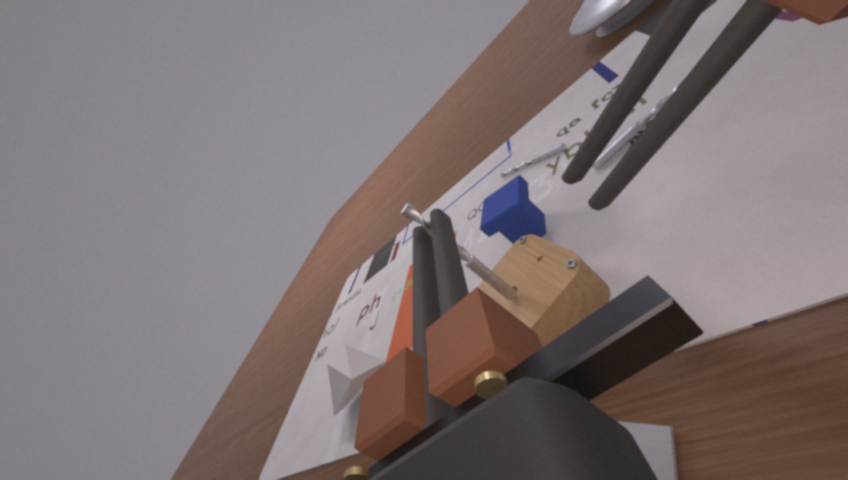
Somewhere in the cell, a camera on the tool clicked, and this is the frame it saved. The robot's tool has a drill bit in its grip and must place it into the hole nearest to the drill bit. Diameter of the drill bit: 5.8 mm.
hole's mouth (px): (511, 292)
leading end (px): (512, 295)
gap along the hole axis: 1.4 mm
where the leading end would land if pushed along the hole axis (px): (514, 297)
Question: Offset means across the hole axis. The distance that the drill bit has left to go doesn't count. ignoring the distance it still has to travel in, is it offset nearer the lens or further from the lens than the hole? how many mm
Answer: nearer the lens, 3.9 mm
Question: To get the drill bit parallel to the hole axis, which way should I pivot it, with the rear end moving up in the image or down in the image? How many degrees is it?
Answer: 0°
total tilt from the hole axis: 0°
